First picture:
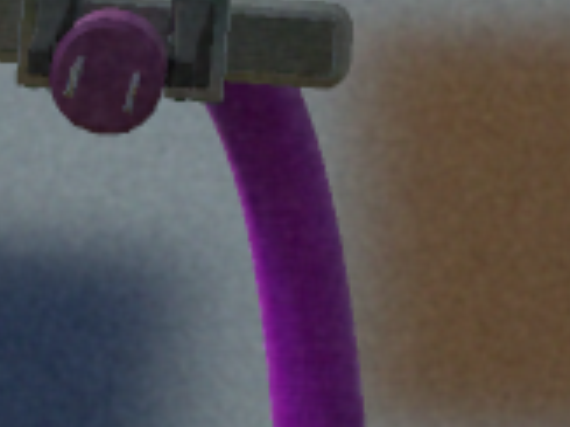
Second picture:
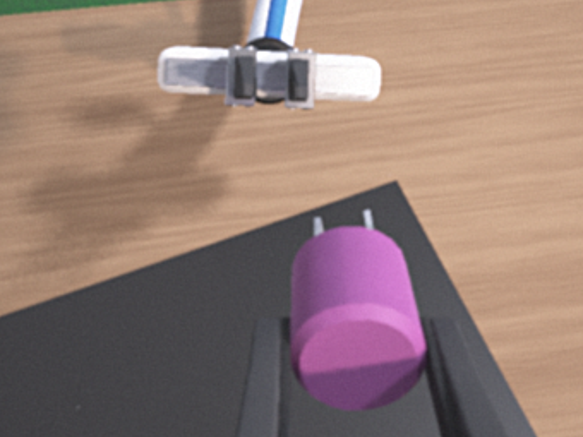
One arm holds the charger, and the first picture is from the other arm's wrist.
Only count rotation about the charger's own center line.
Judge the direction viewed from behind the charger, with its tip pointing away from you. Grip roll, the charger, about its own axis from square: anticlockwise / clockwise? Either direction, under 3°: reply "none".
Anticlockwise

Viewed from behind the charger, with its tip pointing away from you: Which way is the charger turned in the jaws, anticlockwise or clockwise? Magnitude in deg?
10° anticlockwise
